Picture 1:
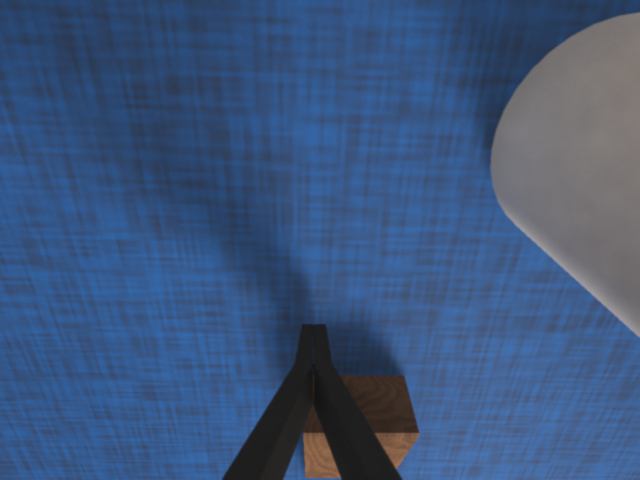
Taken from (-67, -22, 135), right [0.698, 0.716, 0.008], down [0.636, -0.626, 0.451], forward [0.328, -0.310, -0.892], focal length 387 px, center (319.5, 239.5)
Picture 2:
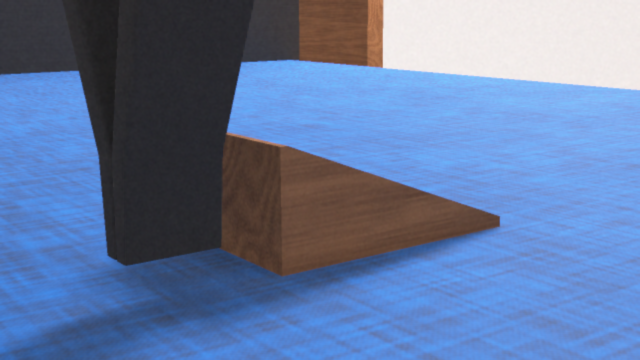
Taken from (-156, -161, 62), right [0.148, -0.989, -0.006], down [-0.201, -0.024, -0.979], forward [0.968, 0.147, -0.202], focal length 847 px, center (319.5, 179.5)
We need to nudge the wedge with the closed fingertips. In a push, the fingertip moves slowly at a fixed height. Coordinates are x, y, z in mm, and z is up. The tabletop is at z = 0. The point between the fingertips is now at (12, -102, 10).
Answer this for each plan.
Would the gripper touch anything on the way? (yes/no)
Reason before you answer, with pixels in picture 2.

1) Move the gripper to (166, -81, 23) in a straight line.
Path of the gripper's tip: (165, 251) to (241, 105)
Height above the table: 10 mm to 23 mm
After 27 mm, a finger hits the wedge at (209, 130).
Answer: yes
